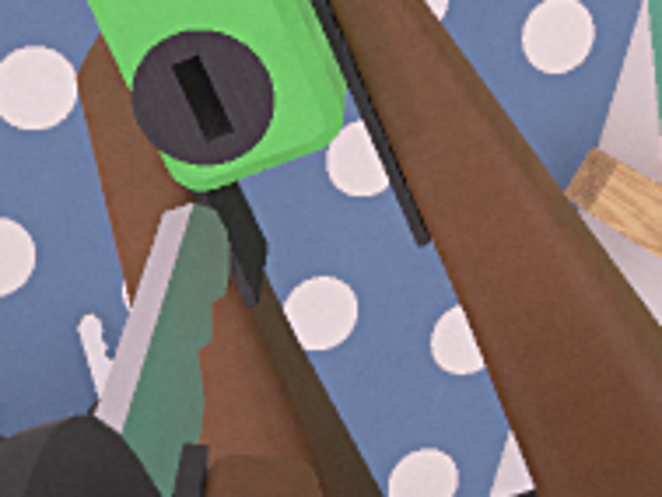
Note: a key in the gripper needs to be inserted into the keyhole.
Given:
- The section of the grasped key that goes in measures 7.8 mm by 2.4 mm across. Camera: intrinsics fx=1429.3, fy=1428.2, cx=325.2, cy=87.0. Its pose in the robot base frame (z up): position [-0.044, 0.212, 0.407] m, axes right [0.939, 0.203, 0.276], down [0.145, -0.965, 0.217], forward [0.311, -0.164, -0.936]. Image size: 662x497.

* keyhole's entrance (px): [202, 98]
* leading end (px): [207, 226]
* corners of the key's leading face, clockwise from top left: [187, 219], [215, 210], [228, 233], [200, 242]
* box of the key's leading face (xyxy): [187, 210, 228, 242]
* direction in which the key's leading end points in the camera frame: [0.09, -0.47, 0.88]
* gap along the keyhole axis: 27 mm
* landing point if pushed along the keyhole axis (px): [243, 110]
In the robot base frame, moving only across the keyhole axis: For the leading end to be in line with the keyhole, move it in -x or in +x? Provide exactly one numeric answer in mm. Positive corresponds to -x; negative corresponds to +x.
4
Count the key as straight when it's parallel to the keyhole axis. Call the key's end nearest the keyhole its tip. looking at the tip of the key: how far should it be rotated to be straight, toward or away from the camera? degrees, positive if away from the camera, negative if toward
+10°
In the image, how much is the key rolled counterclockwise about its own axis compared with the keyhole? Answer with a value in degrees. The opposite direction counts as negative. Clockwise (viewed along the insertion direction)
0
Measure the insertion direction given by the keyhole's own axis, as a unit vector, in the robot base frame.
[0.29, 0.16, -0.94]
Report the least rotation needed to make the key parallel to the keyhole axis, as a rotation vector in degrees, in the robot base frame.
[-10, 0, -3]
